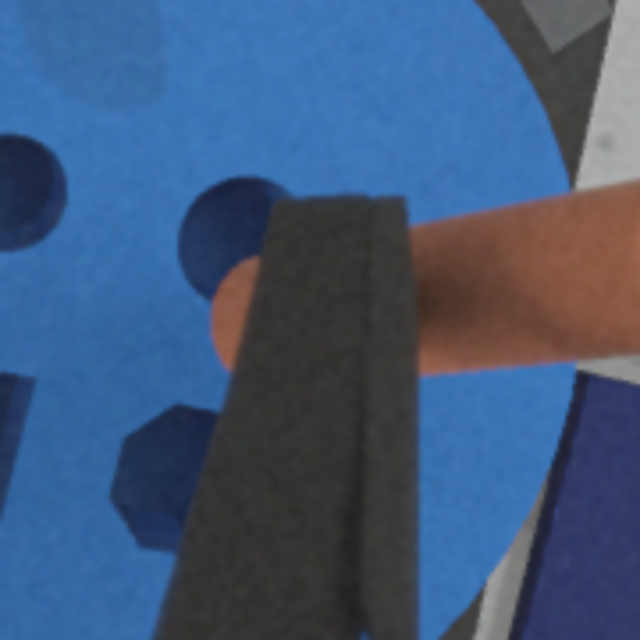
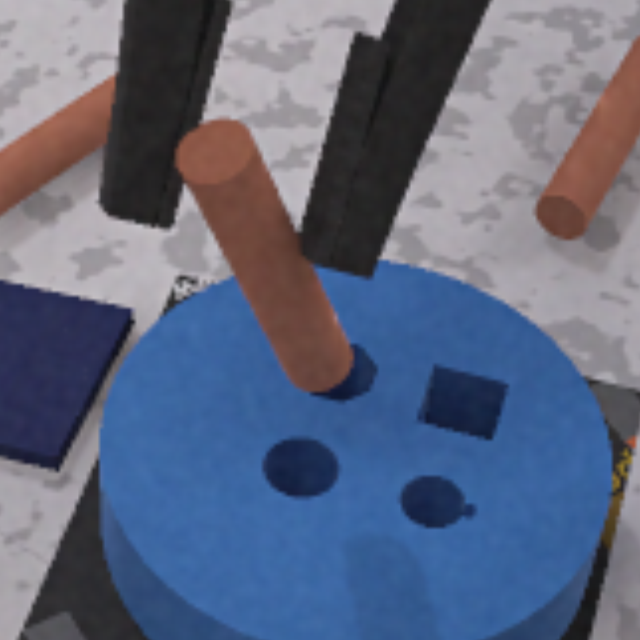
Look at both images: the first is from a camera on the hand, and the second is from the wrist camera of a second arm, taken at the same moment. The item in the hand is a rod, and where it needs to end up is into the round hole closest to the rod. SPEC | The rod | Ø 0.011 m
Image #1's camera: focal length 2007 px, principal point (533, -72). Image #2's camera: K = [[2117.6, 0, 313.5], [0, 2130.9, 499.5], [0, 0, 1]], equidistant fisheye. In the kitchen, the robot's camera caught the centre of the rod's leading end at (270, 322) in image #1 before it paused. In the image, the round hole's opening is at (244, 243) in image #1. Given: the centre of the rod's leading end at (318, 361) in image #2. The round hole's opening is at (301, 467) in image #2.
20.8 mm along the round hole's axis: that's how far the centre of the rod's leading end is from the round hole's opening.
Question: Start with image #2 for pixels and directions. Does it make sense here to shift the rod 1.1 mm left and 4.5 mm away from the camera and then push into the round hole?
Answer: No. That move goes the wrong way. Tilt the rod's back end 18° right and 12° away from the camera, pivoting on its leading end. Shift the rod 1.1 mm left and 4.5 mm toward the camera. Then push it straight in.

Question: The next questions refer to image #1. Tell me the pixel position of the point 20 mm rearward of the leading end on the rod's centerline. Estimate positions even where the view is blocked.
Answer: (396, 303)

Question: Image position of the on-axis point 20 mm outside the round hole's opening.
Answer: (284, 266)

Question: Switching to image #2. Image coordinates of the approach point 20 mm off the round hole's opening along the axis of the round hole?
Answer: (309, 386)

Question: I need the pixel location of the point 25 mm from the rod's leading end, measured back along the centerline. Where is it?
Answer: (276, 274)

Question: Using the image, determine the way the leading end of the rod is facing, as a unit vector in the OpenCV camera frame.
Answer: [0.25, 0.45, 0.86]

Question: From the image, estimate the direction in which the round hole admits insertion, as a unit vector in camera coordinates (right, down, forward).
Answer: [-0.07, 0.61, 0.79]

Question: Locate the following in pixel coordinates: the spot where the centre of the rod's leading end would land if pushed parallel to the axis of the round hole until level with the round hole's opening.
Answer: (310, 446)

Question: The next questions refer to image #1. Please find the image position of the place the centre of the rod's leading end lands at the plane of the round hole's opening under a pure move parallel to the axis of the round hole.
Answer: (230, 292)

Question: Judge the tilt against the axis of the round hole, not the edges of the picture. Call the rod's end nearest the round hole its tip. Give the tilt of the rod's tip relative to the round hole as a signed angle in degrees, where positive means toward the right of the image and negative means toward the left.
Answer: -18°

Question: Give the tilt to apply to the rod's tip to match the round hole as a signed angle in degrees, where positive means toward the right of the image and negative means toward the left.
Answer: +18°
